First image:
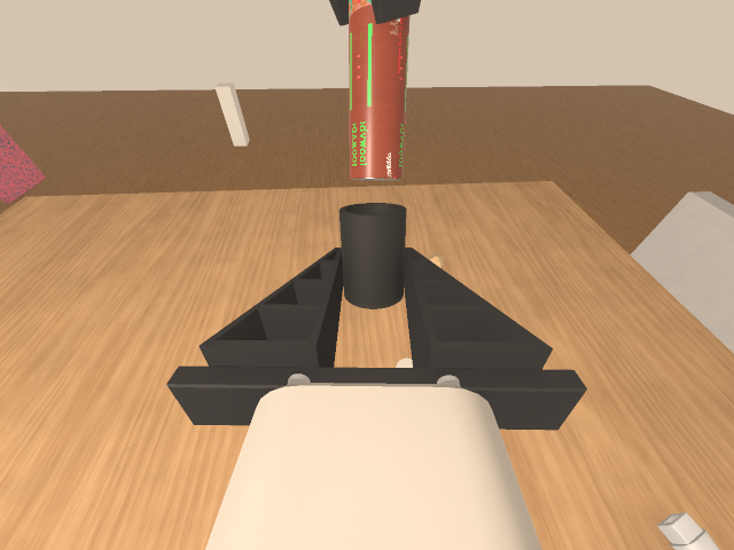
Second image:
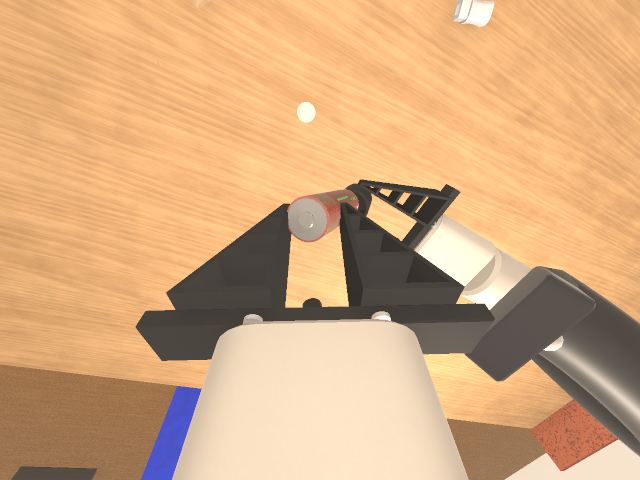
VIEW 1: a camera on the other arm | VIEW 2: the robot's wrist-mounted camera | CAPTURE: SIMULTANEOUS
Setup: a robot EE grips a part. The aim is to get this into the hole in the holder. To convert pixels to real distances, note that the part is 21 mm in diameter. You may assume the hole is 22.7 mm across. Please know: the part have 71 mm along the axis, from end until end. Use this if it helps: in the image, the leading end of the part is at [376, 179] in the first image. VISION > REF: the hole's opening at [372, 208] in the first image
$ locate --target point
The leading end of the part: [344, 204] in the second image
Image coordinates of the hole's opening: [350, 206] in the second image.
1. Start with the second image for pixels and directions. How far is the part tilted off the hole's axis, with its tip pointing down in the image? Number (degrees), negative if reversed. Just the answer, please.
5
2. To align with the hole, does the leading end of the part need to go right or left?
right
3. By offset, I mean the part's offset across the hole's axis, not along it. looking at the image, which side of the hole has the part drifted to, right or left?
left
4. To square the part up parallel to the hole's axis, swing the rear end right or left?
right
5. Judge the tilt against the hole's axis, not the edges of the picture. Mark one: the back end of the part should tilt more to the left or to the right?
right
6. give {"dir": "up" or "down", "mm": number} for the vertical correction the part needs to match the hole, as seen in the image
{"dir": "down", "mm": 3.7}
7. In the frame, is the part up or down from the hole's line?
It's up from the line in the frame.
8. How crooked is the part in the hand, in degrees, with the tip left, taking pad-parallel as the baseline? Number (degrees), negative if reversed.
-20
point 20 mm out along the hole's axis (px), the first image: [371, 153]
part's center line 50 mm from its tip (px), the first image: [378, 28]
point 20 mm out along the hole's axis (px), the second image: [346, 212]
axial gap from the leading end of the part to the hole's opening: 10.3 mm
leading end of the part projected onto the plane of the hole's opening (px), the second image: [346, 201]
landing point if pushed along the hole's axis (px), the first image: [376, 205]
